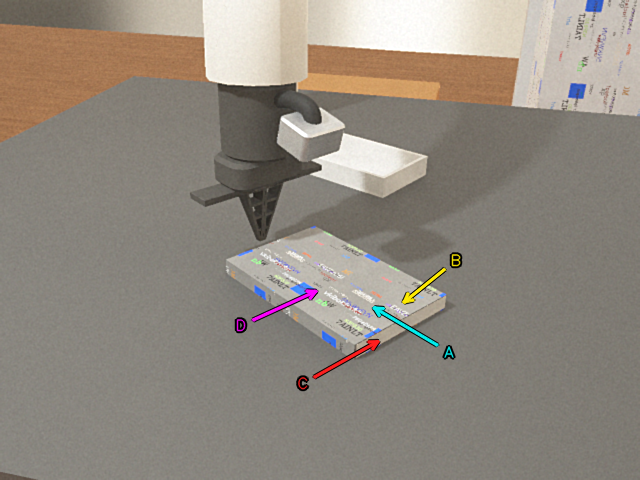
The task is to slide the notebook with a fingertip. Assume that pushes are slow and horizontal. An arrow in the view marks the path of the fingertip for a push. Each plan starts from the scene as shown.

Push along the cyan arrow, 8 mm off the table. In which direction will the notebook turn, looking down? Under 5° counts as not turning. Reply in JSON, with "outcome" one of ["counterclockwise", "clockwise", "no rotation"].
{"outcome": "no rotation"}

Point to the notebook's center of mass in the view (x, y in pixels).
(331, 283)

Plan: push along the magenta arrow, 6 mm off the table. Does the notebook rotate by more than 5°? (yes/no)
no
